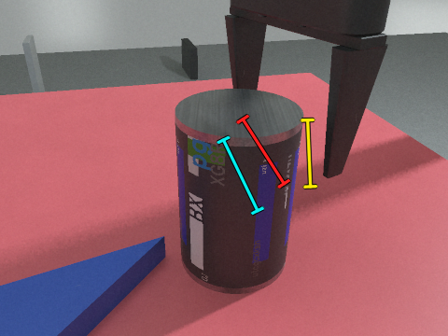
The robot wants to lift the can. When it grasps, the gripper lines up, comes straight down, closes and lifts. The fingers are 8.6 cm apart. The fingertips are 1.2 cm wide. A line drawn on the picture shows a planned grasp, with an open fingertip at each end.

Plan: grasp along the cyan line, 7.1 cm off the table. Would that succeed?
Yes.
